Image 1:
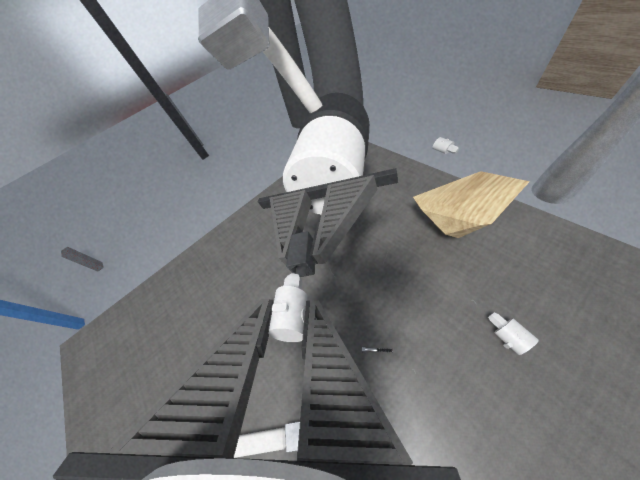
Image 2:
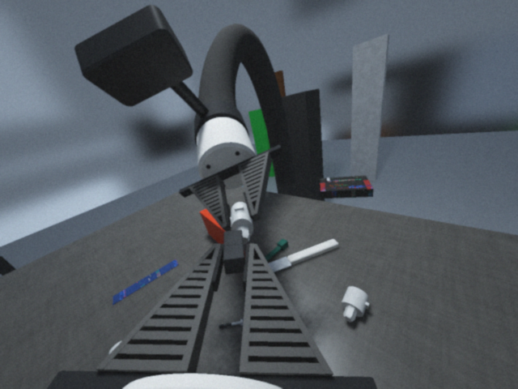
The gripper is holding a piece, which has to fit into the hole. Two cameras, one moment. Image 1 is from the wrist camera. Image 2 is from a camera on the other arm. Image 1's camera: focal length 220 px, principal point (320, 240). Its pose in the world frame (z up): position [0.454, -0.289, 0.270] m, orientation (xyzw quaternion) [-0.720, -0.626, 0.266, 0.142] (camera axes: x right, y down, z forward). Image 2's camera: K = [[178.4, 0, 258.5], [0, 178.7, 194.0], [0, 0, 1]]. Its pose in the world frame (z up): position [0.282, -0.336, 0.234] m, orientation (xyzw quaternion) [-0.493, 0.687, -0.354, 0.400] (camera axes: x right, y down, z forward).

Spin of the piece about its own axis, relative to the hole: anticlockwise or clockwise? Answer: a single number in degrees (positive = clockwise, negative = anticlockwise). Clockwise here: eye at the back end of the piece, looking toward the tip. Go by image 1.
+6
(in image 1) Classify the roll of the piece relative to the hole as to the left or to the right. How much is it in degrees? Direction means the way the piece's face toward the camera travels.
6° right
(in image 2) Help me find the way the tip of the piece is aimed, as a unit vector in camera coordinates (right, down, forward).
[0.14, 0.52, -0.84]
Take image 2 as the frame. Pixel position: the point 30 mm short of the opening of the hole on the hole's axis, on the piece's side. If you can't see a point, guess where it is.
(233, 213)
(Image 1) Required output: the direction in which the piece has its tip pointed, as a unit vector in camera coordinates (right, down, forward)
[0.03, -0.76, 0.65]
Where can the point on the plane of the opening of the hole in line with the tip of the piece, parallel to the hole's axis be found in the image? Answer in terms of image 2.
(243, 240)
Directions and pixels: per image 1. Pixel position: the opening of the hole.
(300, 270)
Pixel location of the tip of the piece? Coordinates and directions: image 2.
(243, 240)
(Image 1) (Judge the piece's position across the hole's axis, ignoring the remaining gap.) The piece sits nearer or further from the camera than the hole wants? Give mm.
Further, 7.5 mm.
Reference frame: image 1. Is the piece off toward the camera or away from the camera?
away from the camera
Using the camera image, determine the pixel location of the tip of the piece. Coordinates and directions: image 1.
(294, 276)
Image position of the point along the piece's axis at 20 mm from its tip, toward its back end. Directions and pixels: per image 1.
(290, 306)
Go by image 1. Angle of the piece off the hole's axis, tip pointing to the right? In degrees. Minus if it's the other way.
0
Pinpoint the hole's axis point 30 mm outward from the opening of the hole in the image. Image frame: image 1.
(295, 319)
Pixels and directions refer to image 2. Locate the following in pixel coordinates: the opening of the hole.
(233, 237)
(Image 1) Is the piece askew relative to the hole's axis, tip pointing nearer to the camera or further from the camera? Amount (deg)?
0°
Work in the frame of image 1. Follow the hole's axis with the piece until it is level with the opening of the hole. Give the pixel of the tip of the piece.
(294, 276)
